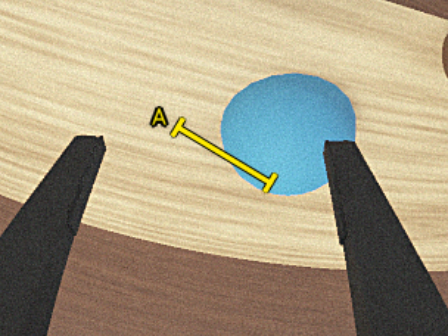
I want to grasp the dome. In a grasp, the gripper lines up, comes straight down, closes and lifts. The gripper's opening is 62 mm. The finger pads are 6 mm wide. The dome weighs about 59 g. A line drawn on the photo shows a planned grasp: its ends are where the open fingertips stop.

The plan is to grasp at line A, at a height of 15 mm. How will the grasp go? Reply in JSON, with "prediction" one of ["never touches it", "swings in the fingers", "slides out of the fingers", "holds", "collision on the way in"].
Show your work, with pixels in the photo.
Open fingertips: (177, 127) and (270, 182)
Way in: a finger hits the dome at (274, 193).
Answer: {"prediction": "collision on the way in"}
